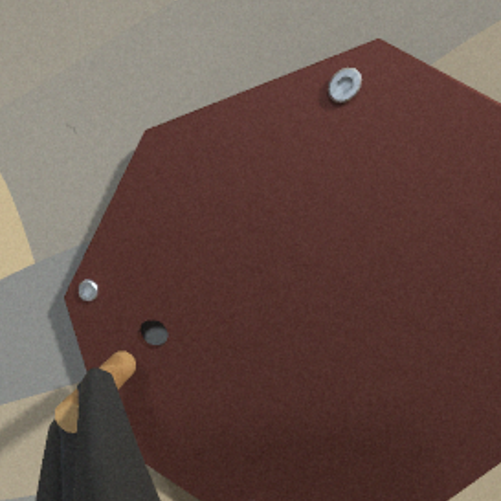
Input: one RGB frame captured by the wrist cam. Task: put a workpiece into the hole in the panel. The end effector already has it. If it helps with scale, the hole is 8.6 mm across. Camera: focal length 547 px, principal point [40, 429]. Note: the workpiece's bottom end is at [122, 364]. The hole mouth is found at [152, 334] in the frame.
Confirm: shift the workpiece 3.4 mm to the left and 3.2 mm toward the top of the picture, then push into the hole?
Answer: Not yet. That move goes the wrong way. Swing the workpiece's tail end 3° toward the bottom of the picture, pivoting on its leading end. Shift the workpiece 3.4 mm to the right and 3.2 mm toward the top of the picture. Then push it straight in.
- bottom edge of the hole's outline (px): [150, 348]
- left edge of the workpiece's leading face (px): [109, 361]
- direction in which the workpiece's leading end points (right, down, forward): [0.44, -0.42, 0.79]
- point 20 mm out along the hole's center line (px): [131, 361]
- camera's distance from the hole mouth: 15.9 cm
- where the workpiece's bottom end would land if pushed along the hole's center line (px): [139, 343]
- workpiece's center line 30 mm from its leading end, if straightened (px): [81, 415]
